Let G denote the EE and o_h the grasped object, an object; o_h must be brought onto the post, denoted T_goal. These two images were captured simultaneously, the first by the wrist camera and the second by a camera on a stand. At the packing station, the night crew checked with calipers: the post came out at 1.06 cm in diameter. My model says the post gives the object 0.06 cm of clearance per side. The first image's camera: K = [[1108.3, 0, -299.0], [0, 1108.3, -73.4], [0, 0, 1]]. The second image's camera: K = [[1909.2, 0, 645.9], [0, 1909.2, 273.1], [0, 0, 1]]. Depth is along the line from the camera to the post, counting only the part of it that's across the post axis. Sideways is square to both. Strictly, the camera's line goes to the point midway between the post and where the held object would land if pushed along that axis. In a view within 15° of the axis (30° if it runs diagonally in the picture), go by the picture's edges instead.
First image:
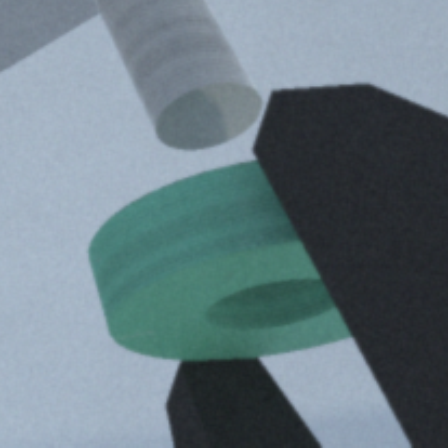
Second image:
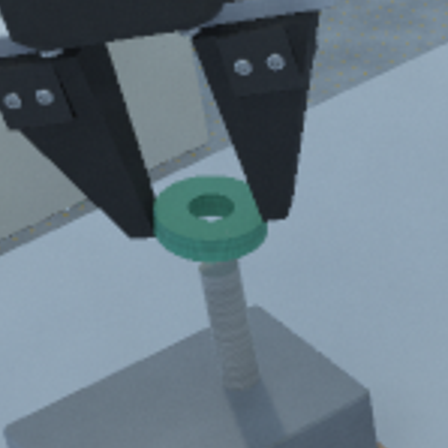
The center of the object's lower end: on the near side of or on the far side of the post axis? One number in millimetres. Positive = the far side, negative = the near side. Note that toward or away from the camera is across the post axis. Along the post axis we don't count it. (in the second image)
-1.6
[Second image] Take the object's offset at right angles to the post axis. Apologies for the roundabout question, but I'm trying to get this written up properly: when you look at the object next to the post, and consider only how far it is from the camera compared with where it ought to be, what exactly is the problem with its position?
It's too close to the camera
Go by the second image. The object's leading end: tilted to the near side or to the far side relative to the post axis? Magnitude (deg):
far side, 4°
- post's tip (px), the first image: (208, 117)
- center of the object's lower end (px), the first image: (245, 227)
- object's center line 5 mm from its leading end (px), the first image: (265, 279)
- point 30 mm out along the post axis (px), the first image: (359, 409)
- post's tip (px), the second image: (218, 266)
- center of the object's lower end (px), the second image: (211, 229)
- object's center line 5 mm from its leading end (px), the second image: (211, 214)
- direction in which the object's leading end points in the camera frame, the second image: [-0.12, 0.80, 0.59]
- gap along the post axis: 12.5 mm
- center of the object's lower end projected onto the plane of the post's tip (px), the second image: (219, 269)
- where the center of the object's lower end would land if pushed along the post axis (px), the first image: (192, 121)
